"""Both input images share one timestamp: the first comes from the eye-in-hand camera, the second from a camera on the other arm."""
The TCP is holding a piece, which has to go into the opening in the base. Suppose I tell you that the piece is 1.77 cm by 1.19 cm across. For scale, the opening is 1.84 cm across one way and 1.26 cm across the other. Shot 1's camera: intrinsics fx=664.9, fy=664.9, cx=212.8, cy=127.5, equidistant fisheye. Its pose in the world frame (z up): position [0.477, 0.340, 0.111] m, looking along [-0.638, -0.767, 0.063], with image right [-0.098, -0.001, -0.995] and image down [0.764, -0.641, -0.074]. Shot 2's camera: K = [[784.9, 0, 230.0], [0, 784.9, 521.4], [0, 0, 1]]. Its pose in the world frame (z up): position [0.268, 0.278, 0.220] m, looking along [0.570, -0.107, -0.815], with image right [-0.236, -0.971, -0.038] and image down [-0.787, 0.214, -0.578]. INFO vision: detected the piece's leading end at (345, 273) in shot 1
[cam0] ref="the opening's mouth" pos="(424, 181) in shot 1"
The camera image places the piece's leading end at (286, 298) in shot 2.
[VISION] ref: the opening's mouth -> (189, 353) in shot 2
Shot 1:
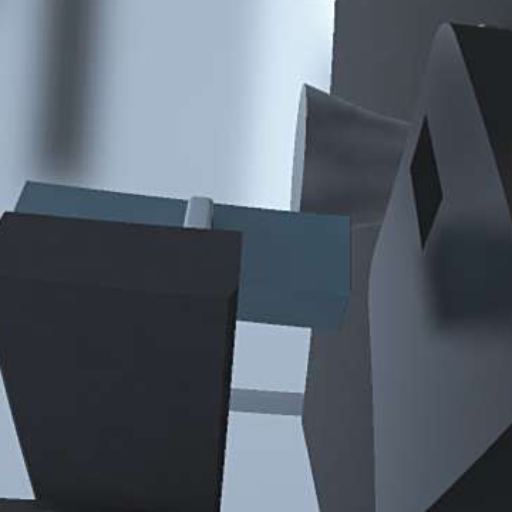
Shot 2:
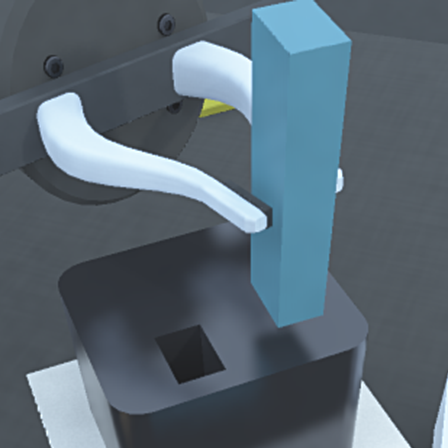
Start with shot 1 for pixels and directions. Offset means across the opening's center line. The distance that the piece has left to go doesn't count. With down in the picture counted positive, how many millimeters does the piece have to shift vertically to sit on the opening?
-16.5 mm
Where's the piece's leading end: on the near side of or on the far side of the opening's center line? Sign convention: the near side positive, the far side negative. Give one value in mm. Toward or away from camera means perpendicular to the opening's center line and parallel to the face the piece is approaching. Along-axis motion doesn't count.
-20.4
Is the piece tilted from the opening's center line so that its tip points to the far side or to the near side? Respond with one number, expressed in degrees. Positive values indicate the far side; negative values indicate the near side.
-2
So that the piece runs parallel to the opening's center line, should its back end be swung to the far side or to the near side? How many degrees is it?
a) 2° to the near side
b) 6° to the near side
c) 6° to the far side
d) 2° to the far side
a
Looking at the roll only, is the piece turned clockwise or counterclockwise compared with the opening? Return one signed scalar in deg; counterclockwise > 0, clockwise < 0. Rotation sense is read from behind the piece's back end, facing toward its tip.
-1
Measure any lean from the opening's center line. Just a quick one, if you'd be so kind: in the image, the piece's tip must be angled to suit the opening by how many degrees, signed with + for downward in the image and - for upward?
-2°
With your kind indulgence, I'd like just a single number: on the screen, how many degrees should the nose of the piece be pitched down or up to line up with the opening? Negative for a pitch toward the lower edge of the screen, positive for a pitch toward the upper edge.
+2°
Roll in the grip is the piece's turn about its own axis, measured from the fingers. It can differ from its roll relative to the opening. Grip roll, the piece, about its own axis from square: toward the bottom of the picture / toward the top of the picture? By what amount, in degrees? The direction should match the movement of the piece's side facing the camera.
17° down
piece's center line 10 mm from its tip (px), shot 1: (291, 268)
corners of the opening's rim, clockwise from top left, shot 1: (425, 112), (443, 197), (422, 251), (409, 168)
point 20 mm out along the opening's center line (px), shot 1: (299, 172)
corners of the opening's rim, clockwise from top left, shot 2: (154, 337), (199, 324), (226, 369), (178, 384)
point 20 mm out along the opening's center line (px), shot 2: (182, 288)
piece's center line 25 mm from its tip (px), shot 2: (290, 210)
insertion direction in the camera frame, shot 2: [0.04, 0.58, 0.82]
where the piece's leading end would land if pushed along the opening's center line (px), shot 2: (285, 325)
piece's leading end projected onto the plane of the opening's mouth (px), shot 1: (390, 276)
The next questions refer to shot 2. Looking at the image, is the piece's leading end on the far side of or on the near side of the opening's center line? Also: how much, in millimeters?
8.8 mm to the far side
